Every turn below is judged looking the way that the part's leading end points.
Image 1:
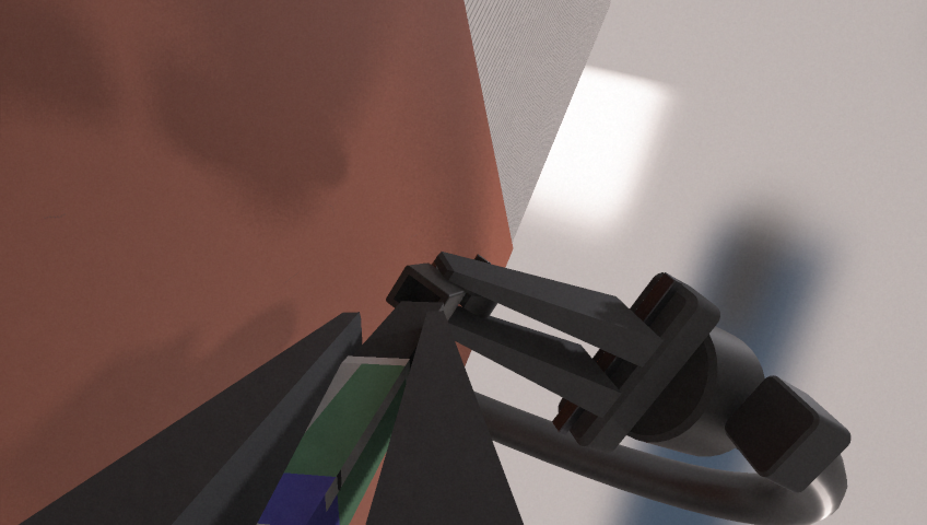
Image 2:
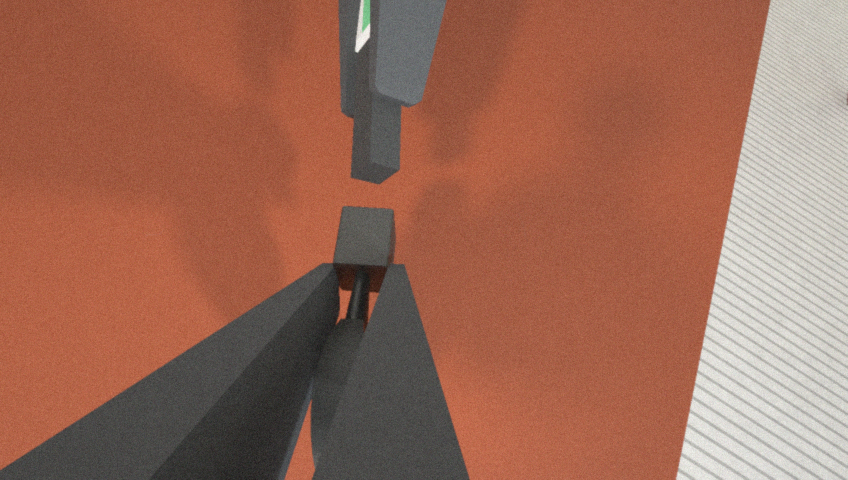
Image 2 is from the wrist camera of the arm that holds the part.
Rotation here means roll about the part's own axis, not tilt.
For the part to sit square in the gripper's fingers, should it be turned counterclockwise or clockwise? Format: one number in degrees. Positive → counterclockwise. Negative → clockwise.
0
